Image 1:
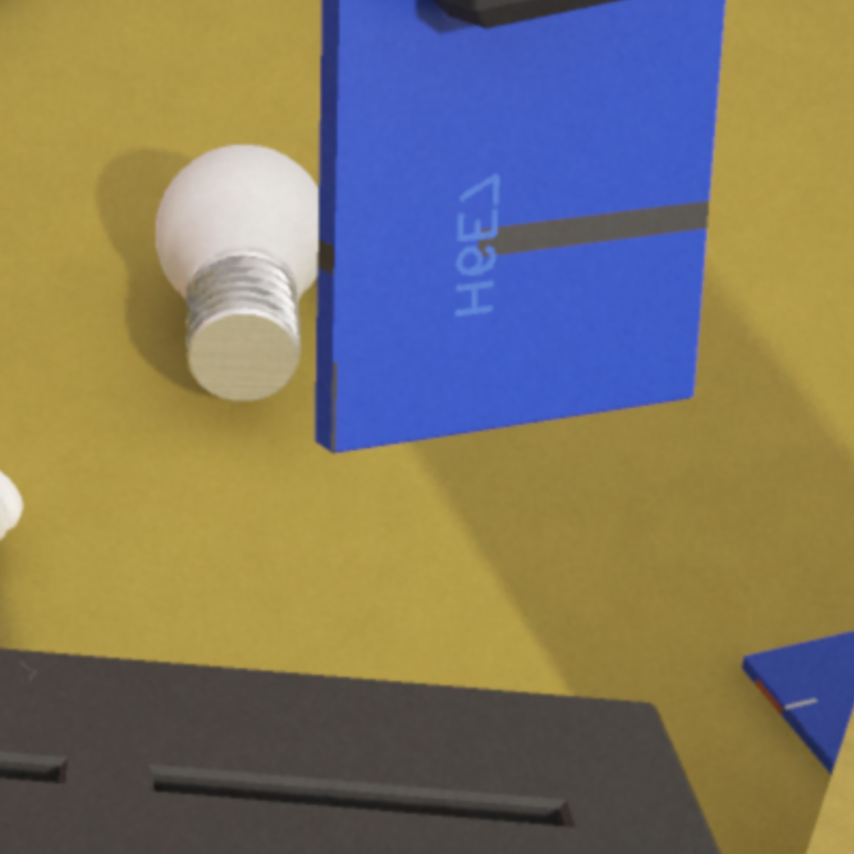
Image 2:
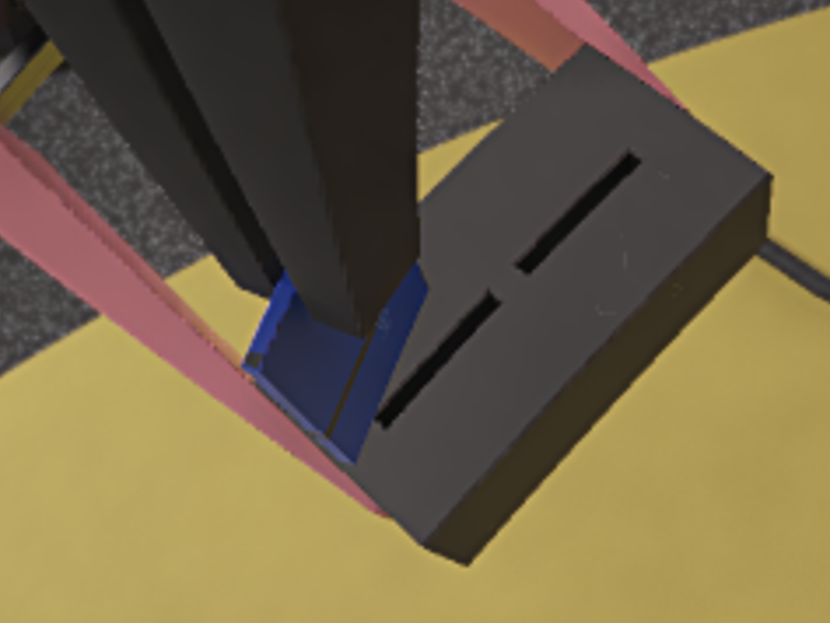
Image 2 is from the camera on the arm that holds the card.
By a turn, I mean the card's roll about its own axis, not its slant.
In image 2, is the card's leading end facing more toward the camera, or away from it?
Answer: Away

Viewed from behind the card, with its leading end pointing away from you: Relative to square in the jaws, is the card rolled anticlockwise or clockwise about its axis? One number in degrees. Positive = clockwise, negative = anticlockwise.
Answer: -6
